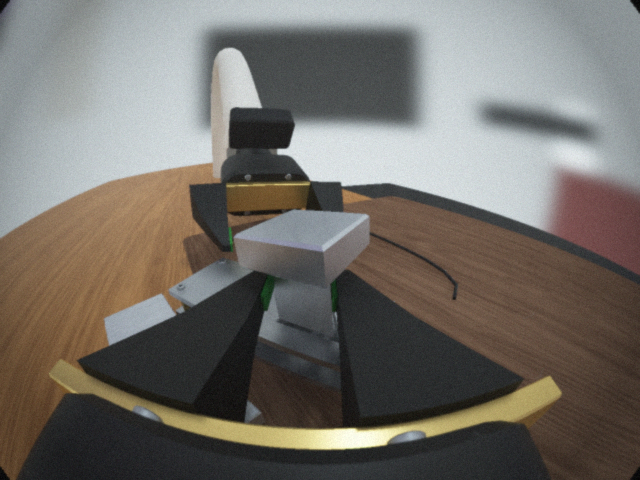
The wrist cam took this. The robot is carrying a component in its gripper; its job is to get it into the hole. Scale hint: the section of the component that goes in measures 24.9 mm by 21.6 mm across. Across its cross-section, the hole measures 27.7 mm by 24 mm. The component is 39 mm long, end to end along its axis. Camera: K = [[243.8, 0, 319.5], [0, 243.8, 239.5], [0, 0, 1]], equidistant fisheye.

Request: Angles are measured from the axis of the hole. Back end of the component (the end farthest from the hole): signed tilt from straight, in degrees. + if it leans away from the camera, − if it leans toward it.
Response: 2.2°

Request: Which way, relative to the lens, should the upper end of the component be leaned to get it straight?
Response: Toward the lens

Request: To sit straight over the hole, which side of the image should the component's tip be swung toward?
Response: Left

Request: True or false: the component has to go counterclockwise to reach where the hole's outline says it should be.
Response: True.

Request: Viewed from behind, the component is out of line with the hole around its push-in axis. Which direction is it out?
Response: Clockwise

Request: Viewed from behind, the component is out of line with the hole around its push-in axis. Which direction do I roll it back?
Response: Counterclockwise
